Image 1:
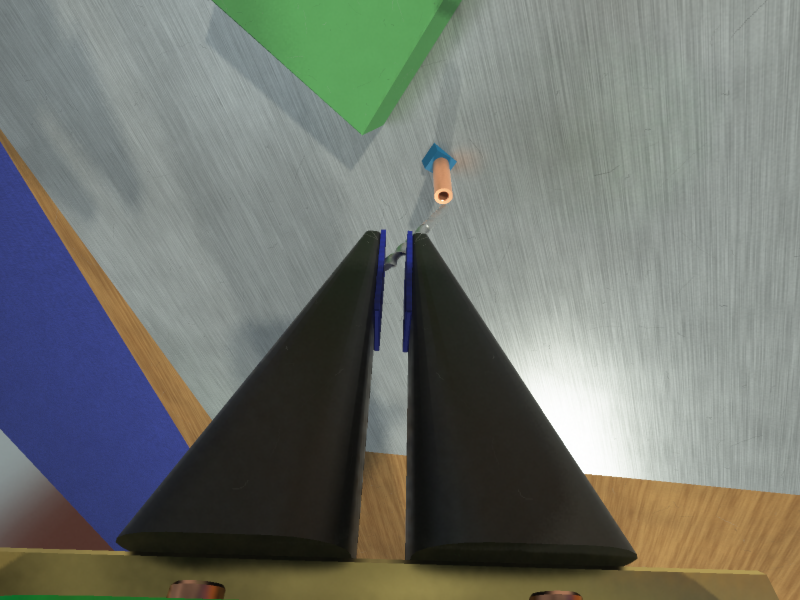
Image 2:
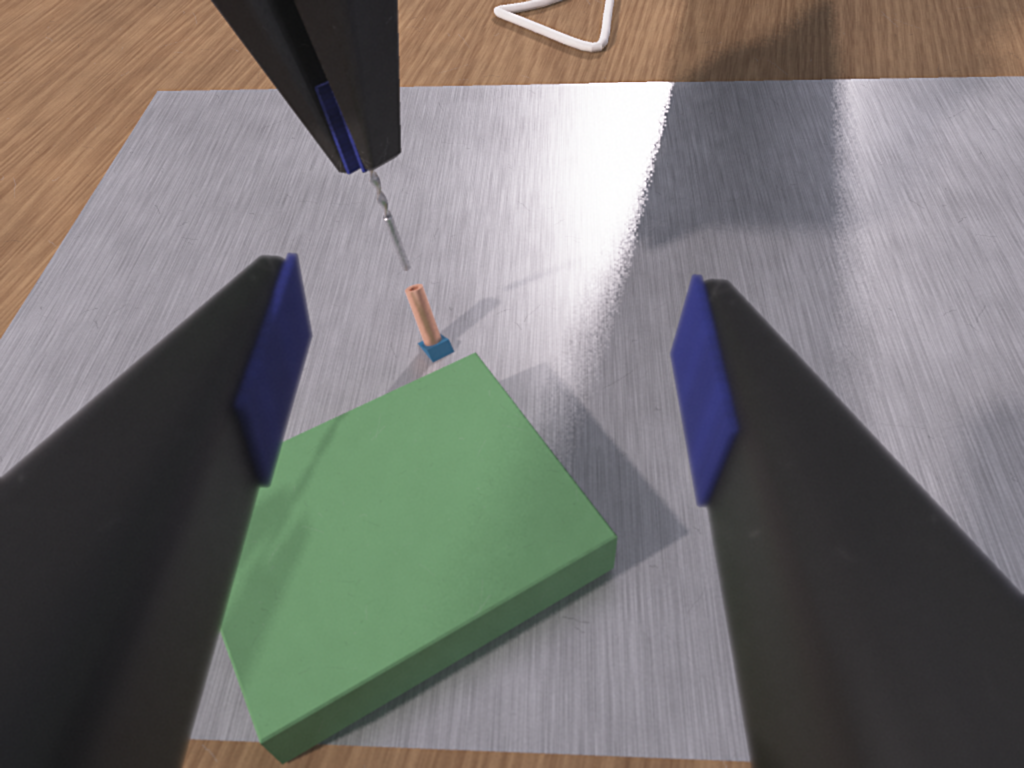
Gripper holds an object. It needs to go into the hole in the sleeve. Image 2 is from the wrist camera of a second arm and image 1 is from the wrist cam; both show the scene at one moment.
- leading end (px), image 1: [444, 208]
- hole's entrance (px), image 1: [443, 196]
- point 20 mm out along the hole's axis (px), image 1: [446, 232]
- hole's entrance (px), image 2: [413, 288]
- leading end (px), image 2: [406, 268]
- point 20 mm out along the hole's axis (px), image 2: [394, 233]
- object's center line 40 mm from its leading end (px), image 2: [373, 176]
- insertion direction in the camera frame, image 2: [0.27, 0.84, 0.48]
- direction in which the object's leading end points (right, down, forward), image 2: [0.13, 0.55, 0.82]
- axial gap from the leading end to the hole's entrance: 7.6 mm
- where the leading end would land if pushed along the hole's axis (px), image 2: [413, 288]
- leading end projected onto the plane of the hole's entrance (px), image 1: [443, 196]
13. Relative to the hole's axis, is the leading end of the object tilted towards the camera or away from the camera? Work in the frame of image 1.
away
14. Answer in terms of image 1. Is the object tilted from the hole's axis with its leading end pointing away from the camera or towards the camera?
away
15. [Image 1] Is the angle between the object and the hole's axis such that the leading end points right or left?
right
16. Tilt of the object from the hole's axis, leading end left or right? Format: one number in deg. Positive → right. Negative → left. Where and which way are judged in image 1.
+15
